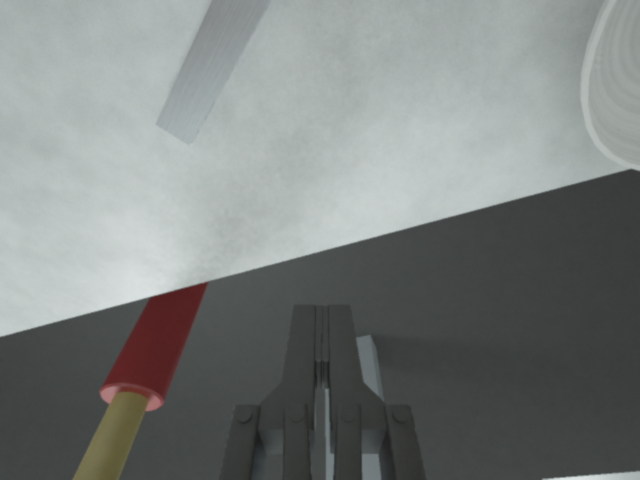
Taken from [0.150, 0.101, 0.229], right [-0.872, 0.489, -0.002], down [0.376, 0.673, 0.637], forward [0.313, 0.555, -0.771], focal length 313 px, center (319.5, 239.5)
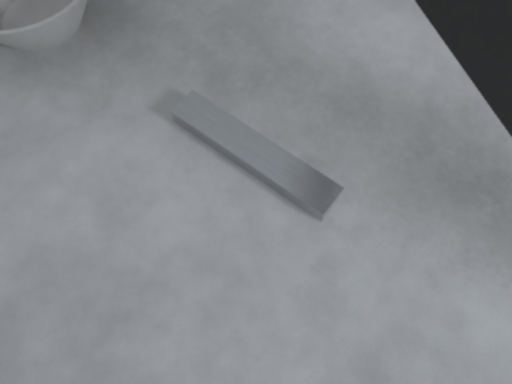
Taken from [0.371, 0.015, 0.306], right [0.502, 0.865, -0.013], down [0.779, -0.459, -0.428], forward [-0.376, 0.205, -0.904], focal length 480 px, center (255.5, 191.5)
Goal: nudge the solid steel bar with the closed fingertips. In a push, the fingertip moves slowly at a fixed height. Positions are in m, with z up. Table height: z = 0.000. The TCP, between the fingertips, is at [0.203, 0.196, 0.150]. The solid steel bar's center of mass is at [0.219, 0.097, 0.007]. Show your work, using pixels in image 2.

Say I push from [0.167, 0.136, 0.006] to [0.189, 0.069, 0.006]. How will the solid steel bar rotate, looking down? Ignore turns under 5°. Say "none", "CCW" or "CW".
Center of mass: [253, 152]
Path: [264, 81] to [199, 139]
Looking along the push, its line passes 0.037 m right of the center of mass.
Pushing on the right turns it counterclockwise.
Answer: CCW
